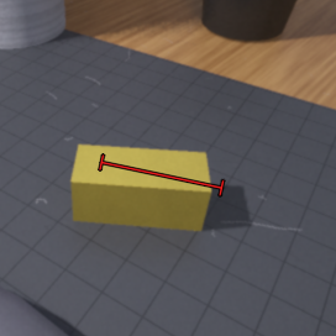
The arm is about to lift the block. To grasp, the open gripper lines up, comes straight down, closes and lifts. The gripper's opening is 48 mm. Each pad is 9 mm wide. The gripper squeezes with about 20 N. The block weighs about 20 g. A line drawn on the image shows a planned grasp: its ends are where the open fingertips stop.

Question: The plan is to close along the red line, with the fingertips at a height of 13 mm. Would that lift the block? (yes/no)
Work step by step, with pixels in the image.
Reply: Open fingertips: [101, 162] and [221, 187]
Way in: a finger hits the block at [93, 152].
Answer: no
